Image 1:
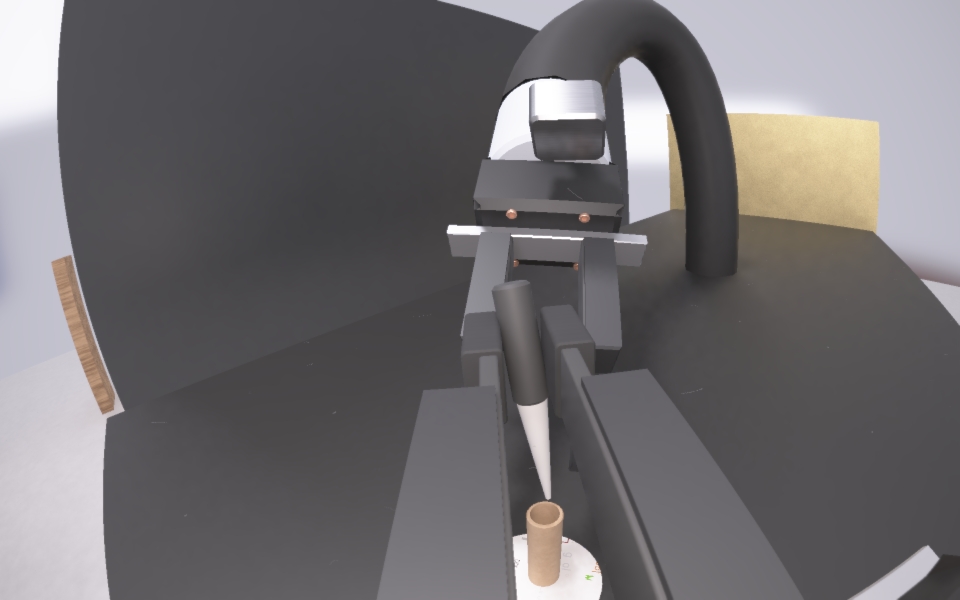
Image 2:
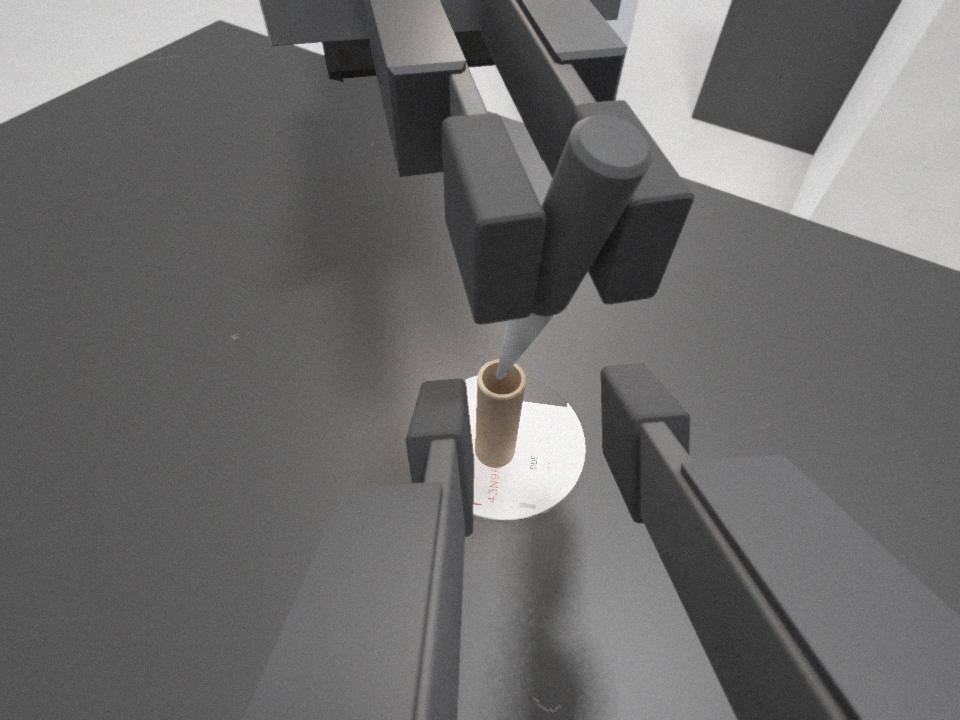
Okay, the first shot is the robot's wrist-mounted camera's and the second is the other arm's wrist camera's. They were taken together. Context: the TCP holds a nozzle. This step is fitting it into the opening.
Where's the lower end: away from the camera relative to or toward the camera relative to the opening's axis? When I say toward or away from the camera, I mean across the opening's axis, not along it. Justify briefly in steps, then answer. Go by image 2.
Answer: Image 2: lower end at (499, 375), opening at (501, 378)
Image 1: lower end at (548, 497), opening at (544, 513)
Let g be the gap along the axis, d the offset away from image 2's camera, and s the offset to the right in image 2
s ≈ -0.6 mm
In image 2 it looks 0.5 mm out along the axis: 0.57 g + 0.82 d = 0.5
In image 1 it looks 5.6 mm out along the axis: 0.66 g - 0.74 d + 0.14 s = 5.6
Solving: g = 5.2 mm, d = -3.0 mm
=> toward
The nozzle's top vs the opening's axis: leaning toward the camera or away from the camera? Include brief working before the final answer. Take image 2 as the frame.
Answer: Lower end at (499, 375)
50 mm back along its center line: (560, 250)
If it were straight, that would be at (514, 210)
The difference has a component of 29.8 px toward the camera
At about 3.89 px/mm, that's 29.8 / 3.89 = 7.7 mm
Its top leans asin(7.7 / 50) = 9° that way, so its lower end points away from the camera
=> toward
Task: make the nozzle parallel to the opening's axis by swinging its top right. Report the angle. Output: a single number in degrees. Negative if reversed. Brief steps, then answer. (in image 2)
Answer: Lower end at (499, 375)
50 mm back along its center line: (560, 250)
If it were straight, that would be at (514, 210)
The difference has a component of 49.2 px right
At about 5.92 px/mm, that's 49.2 / 5.92 = 8.3 mm
Its top leans asin(8.3 / 50) = 10° that way, so its lower end points left
=> -10
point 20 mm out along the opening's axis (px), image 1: (545, 472)
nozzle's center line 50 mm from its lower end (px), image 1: (524, 359)
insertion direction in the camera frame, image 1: [0.09, 0.95, 0.31]
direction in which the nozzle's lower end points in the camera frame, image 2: [-0.17, 0.44, 0.88]
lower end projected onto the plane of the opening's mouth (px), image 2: (498, 387)
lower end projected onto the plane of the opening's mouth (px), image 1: (548, 507)
